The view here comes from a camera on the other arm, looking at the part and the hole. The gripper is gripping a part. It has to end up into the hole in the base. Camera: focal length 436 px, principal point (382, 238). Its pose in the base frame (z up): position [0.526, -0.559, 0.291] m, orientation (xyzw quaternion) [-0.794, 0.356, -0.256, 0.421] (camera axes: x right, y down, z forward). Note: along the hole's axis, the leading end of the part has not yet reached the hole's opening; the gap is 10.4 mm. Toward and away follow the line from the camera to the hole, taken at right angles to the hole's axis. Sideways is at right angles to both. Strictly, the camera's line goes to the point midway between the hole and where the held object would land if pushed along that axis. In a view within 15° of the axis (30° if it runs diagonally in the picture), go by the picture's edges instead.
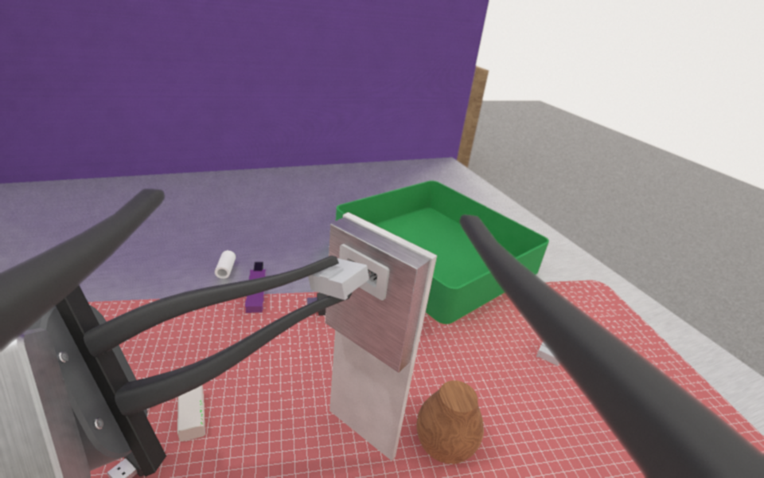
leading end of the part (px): (352, 268)
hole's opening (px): (361, 272)
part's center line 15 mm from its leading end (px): (333, 281)
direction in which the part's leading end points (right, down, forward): [0.59, -0.38, 0.71]
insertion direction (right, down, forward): [0.61, -0.35, 0.71]
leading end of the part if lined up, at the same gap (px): (348, 280)
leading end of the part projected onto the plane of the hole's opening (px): (365, 260)

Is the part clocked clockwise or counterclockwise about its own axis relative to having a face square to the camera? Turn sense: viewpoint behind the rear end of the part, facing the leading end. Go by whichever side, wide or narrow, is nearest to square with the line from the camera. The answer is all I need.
clockwise

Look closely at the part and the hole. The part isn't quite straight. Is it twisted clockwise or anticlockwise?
anticlockwise

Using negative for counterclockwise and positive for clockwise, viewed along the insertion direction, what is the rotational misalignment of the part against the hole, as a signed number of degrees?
-15°

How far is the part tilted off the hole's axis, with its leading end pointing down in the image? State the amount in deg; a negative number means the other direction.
-2

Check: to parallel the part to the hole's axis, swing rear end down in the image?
no

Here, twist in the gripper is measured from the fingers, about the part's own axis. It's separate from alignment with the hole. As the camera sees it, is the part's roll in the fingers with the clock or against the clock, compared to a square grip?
with the clock

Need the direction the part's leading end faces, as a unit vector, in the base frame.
[1.00, 0.04, 0.02]

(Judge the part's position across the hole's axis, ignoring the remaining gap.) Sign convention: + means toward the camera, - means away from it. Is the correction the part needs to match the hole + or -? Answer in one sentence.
The correction is -.

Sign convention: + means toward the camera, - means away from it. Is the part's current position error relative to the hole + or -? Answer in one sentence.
The error is +.

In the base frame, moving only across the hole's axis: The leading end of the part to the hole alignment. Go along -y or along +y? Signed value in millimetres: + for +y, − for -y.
2

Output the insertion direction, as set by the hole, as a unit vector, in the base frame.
[1.00, 0.00, 0.00]

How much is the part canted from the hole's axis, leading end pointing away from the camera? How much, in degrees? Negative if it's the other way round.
1
